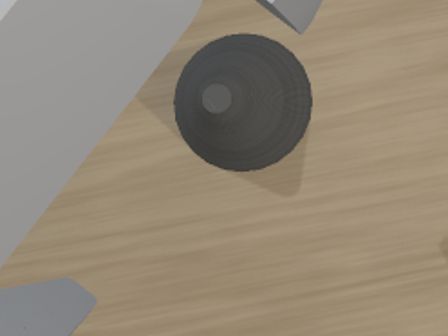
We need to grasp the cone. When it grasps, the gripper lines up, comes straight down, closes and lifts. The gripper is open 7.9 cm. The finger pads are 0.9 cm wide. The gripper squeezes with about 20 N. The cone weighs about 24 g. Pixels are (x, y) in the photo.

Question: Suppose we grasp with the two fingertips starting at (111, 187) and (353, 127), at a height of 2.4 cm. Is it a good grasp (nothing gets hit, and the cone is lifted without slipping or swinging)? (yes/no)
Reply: no
